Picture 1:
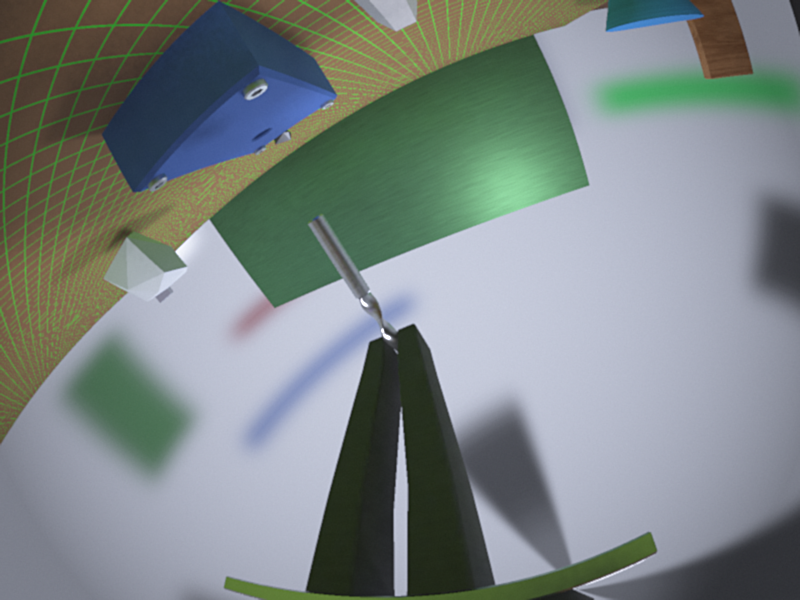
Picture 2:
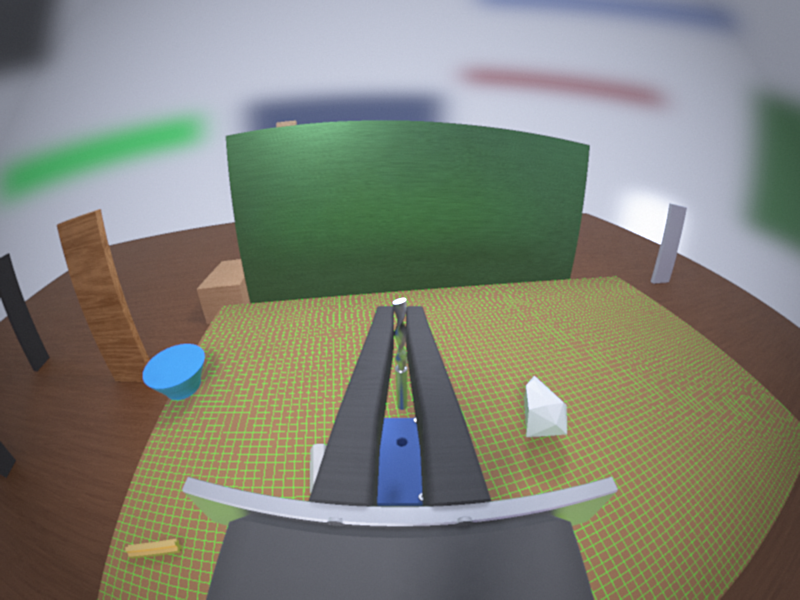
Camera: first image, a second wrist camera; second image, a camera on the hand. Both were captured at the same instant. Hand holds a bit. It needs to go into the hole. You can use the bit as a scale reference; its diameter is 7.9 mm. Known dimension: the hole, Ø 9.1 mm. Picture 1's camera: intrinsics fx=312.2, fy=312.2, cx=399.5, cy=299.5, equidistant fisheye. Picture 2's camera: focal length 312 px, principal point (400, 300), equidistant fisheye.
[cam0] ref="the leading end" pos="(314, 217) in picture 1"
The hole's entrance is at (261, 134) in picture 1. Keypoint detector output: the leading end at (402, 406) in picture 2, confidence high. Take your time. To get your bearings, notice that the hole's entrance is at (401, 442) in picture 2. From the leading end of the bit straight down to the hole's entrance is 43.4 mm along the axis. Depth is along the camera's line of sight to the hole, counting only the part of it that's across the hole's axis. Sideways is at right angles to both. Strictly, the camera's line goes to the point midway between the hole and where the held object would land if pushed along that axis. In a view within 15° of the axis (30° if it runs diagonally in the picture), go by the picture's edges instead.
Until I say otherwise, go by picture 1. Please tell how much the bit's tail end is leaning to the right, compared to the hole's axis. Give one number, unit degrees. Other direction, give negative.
-1

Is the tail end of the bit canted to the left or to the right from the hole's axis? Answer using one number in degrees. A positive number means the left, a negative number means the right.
1

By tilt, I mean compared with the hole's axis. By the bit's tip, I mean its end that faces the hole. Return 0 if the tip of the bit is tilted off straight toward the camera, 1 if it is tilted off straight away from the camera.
1

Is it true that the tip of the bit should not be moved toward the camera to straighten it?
No
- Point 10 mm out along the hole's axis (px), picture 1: (273, 153)
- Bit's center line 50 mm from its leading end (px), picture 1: (373, 309)
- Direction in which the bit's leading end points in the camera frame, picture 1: [-0.48, -0.80, -0.37]
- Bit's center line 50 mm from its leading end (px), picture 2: (400, 357)
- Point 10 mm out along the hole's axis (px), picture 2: (401, 434)
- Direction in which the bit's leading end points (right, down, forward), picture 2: [0.02, 0.84, 0.55]
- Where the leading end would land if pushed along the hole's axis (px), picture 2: (401, 441)
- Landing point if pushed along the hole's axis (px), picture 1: (262, 134)
